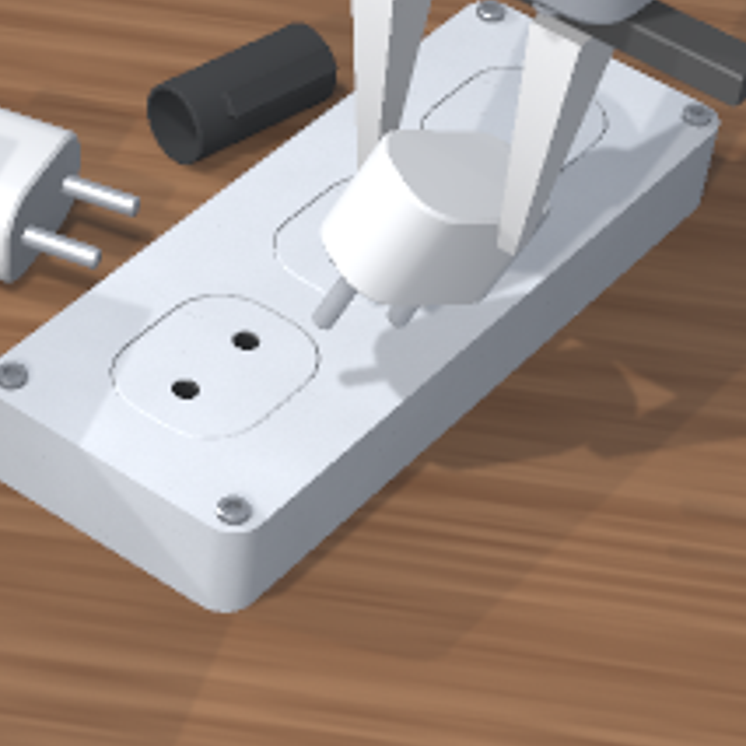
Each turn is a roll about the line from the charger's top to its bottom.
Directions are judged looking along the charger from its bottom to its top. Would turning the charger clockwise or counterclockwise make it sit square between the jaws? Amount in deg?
Clockwise, 20.4 deg
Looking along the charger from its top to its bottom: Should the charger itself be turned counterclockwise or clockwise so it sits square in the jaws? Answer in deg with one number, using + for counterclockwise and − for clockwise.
20.4
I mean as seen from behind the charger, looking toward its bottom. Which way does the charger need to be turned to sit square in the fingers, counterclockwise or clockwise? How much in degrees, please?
Counterclockwise, 20.4 deg
